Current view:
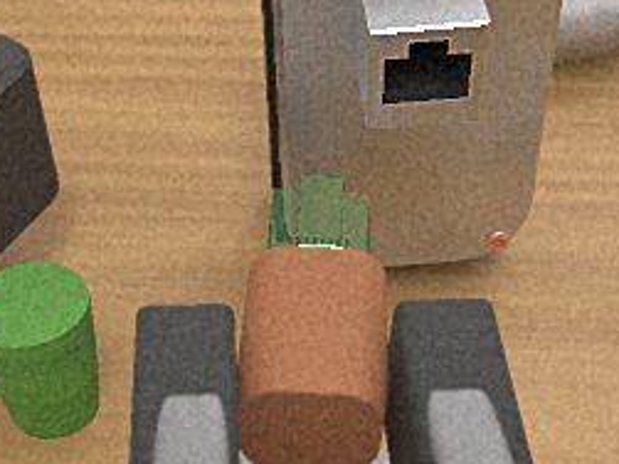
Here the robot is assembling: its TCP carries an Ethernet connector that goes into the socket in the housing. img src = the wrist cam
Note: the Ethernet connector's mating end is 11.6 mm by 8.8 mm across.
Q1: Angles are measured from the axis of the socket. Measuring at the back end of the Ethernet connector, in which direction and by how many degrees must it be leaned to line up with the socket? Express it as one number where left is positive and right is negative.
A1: -5°

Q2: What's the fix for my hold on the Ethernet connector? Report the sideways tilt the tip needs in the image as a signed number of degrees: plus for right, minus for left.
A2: -5°

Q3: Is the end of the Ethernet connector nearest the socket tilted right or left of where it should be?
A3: right

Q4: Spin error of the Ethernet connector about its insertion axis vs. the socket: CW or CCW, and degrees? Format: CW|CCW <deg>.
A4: CW 4

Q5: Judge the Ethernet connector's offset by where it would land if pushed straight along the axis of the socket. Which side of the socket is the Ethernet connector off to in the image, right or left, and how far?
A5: Left, 16.4 mm

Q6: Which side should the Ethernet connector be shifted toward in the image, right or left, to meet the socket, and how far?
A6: Right, 16.4 mm

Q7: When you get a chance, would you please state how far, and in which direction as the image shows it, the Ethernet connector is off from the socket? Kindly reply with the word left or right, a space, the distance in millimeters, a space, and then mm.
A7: left 16.4 mm

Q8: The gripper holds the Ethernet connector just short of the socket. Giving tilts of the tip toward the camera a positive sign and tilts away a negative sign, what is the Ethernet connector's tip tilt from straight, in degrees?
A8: -6°

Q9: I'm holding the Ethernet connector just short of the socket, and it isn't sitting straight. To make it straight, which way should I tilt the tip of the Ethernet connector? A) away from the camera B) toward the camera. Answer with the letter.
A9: B

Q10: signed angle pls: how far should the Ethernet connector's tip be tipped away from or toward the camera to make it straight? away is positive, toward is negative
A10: -6°
